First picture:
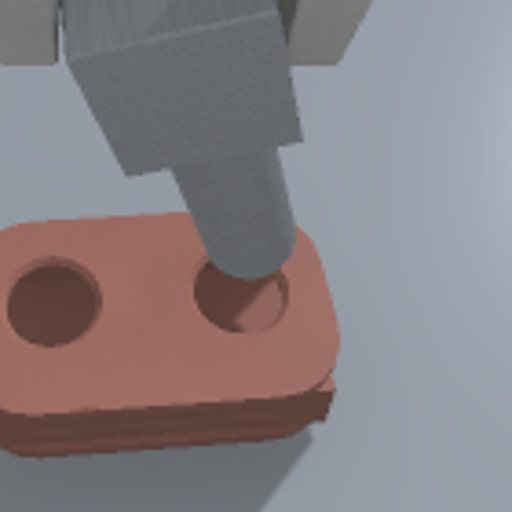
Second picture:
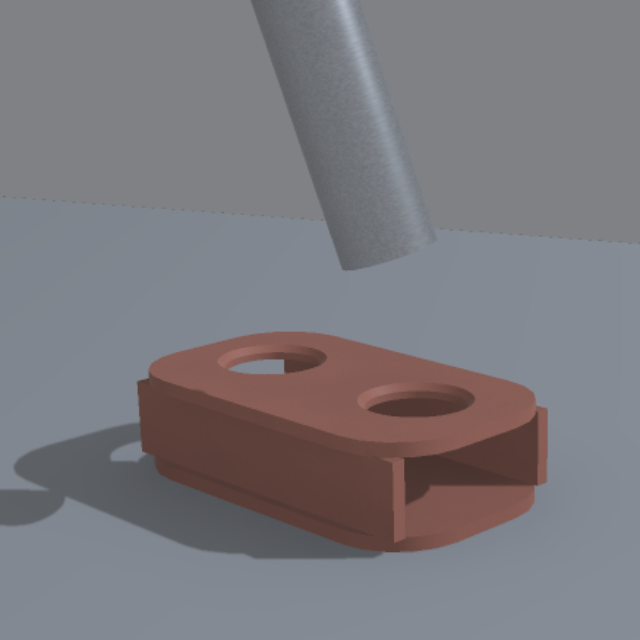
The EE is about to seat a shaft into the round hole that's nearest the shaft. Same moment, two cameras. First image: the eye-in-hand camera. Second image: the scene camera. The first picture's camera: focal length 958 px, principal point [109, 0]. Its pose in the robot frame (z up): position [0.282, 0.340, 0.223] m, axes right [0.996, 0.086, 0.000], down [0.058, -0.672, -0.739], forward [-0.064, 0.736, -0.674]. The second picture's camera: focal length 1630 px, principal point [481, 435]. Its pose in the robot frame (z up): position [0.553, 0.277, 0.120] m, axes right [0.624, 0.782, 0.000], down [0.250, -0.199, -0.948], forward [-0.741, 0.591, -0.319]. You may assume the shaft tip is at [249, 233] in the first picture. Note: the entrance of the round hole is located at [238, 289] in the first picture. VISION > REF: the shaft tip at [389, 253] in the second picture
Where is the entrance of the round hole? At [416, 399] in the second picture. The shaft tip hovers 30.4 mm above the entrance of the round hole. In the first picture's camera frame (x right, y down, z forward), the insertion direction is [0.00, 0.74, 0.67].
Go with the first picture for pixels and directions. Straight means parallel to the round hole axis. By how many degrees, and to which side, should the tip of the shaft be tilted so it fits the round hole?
11° to the left
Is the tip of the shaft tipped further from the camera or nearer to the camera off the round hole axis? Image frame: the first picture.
further
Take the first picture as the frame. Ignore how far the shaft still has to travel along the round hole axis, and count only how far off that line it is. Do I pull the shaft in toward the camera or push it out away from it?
Push it out away from the camera, 5.5 mm.
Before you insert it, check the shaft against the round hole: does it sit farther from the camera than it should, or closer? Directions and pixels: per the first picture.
Closer
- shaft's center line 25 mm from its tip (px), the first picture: [232, 181]
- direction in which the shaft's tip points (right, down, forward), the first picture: [0.24, 0.58, 0.78]
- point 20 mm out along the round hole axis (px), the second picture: [414, 302]
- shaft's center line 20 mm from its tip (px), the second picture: [356, 153]
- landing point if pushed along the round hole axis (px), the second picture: [392, 403]
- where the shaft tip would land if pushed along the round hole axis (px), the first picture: [236, 309]
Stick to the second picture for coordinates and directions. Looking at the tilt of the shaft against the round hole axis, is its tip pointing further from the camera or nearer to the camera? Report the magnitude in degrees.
nearer, 4°
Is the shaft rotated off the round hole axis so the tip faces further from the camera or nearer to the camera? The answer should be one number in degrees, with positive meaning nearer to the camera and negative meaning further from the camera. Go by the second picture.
4
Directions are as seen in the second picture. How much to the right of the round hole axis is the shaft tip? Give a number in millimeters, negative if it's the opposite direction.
-4.7
